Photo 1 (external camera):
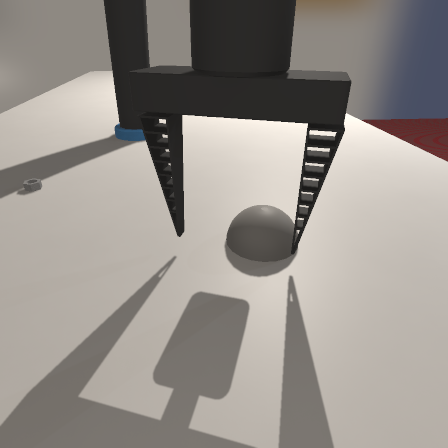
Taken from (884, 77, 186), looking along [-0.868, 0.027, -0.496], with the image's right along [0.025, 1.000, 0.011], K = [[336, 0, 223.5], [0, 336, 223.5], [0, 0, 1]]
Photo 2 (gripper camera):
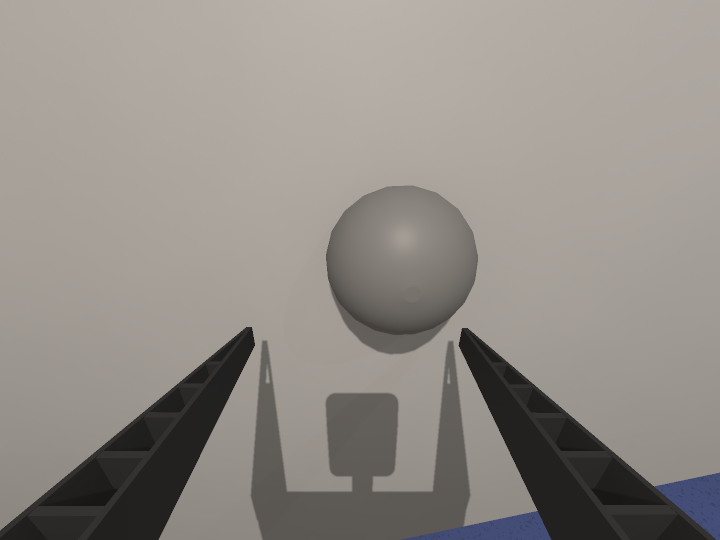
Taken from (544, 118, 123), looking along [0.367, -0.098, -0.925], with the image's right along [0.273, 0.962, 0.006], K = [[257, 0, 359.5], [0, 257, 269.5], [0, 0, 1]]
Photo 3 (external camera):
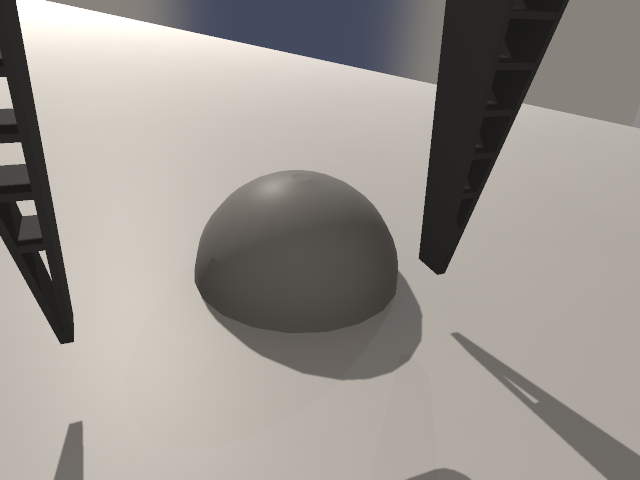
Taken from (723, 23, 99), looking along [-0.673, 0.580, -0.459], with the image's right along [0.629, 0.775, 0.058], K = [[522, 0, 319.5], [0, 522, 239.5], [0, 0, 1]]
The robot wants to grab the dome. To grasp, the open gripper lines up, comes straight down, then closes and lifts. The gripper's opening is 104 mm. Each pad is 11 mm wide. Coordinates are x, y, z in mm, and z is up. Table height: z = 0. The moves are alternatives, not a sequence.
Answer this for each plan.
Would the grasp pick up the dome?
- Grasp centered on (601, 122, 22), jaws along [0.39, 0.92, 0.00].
No.
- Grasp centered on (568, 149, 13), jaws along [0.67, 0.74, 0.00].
No.
